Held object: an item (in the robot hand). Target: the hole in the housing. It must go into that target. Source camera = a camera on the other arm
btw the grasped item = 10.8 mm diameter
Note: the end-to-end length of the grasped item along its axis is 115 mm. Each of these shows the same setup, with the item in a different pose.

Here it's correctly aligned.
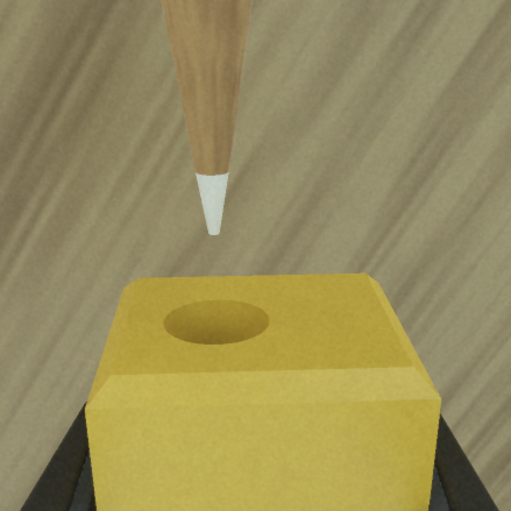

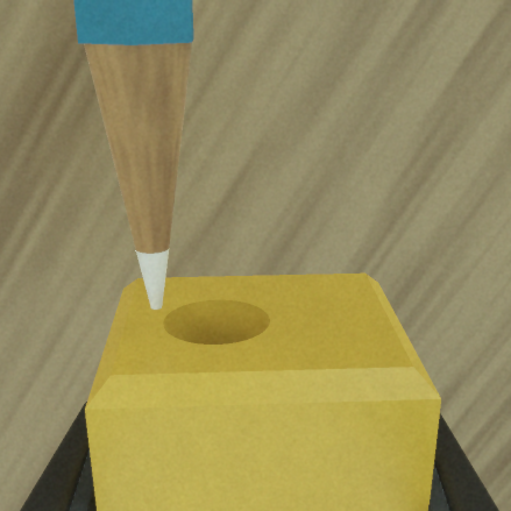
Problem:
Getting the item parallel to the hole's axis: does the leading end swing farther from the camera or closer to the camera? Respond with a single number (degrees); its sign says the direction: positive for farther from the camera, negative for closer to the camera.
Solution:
0
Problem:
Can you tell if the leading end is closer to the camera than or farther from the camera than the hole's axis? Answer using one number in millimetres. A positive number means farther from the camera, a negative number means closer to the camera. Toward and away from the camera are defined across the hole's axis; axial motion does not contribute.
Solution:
-2.7
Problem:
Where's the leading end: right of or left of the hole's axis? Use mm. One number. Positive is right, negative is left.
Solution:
-6.1
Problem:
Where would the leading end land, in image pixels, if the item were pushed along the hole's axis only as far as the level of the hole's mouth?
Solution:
(158, 334)

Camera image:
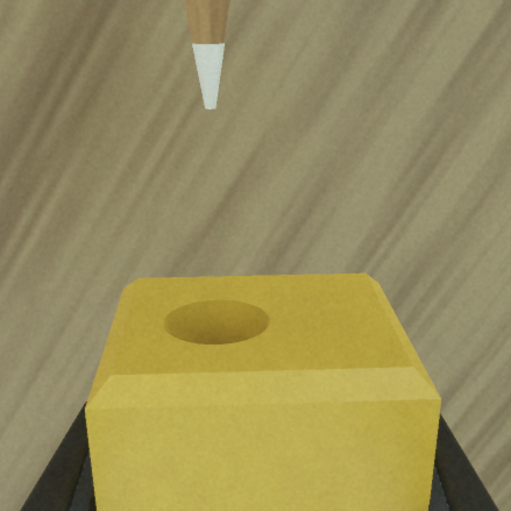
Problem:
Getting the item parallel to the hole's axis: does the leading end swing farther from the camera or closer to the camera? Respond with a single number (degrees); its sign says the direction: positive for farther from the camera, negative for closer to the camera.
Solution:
0
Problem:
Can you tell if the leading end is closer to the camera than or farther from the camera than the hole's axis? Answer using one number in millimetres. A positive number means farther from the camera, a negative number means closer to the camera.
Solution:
6.4
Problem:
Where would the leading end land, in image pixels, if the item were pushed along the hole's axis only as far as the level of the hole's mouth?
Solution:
(216, 297)

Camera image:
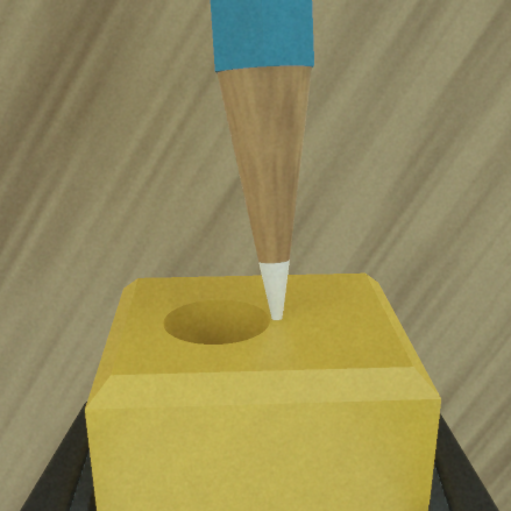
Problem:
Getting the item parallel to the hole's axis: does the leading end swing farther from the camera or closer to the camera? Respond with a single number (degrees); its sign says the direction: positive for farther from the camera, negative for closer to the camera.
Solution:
10
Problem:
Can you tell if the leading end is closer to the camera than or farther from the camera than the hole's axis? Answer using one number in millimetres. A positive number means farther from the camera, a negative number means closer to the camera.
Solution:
-0.2
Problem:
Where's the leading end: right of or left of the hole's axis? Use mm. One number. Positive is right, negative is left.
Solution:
6.4
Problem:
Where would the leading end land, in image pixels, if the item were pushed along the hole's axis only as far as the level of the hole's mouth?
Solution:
(277, 320)

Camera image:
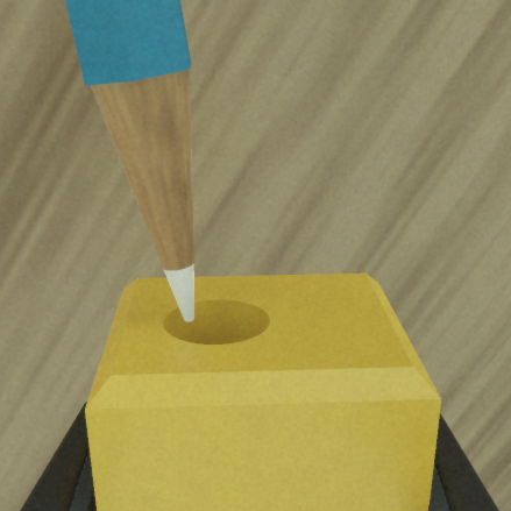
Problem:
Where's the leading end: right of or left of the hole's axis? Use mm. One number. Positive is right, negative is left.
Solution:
-2.9
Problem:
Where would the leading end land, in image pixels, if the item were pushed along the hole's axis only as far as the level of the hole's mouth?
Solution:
(189, 321)

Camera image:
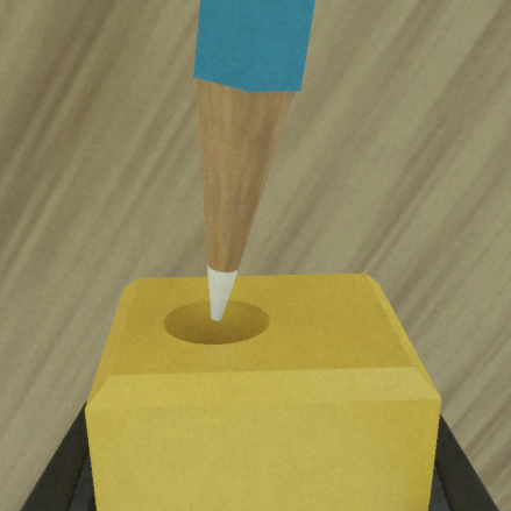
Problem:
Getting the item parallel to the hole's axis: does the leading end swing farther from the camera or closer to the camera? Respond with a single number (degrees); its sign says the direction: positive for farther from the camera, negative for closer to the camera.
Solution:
-6
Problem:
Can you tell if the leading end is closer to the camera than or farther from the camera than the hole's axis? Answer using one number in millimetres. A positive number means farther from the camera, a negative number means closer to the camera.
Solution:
0.2
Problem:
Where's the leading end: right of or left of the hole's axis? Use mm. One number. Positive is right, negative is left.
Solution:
0.0
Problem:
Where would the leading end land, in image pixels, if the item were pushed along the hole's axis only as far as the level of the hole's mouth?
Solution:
(216, 320)

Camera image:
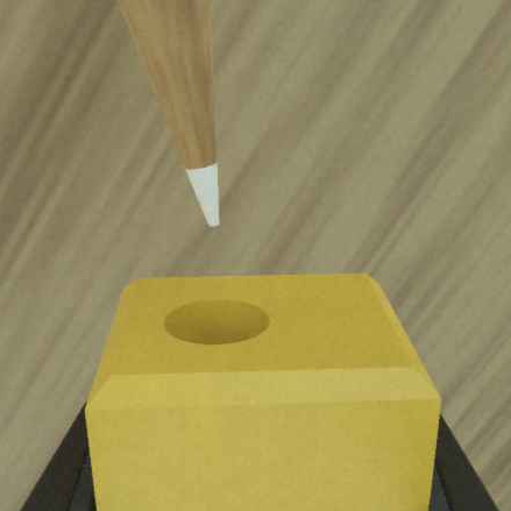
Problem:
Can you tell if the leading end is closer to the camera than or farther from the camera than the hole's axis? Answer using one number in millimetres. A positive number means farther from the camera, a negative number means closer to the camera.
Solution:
1.7
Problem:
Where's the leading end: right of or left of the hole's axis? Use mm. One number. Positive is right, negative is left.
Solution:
0.0
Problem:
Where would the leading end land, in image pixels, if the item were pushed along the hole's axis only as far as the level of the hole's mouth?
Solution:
(216, 314)
